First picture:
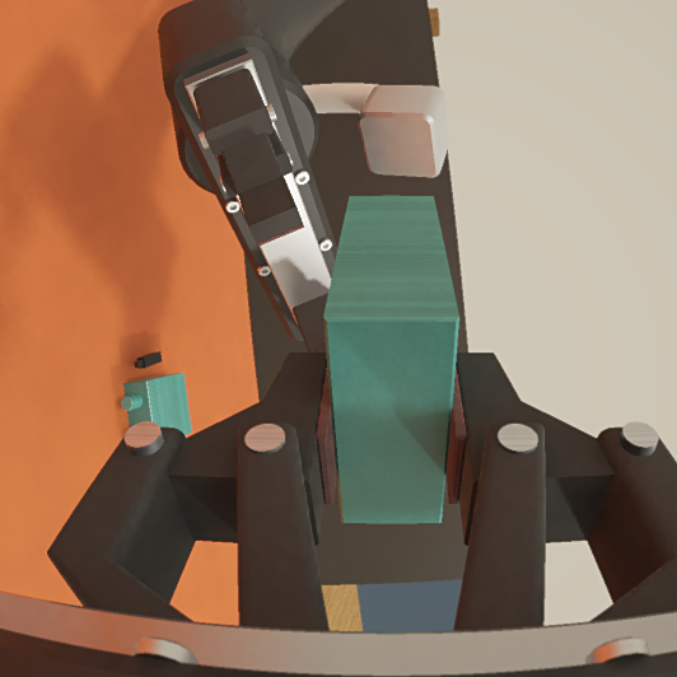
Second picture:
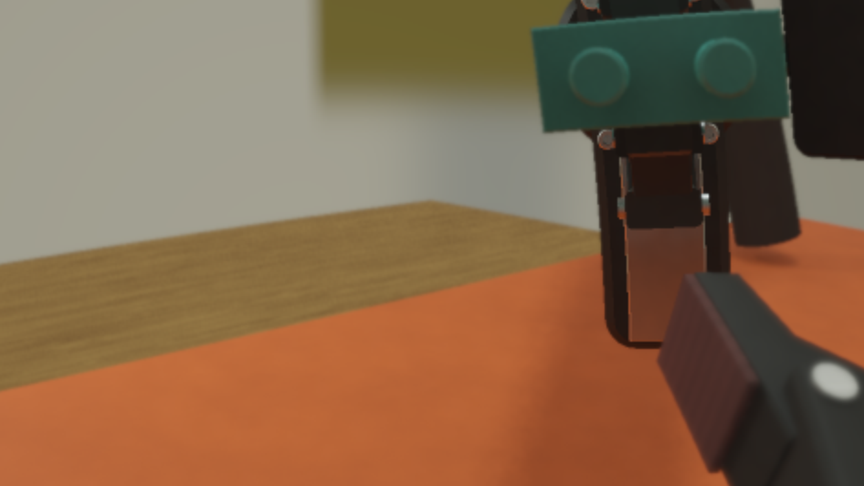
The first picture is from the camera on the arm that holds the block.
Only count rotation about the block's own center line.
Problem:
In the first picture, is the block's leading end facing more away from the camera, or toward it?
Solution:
away
